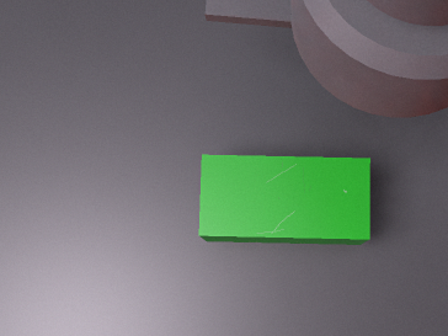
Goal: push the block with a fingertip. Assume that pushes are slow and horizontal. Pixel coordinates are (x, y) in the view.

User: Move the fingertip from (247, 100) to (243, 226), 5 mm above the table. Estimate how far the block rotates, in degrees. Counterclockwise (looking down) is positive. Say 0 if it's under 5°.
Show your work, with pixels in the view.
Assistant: In the view, it goes mostly down.
The center of mass is at (284, 201).
The push's line passes left of the center of mass.
Pushing down, left of the center of mass, turns it counterclockwise.
Answer: 44
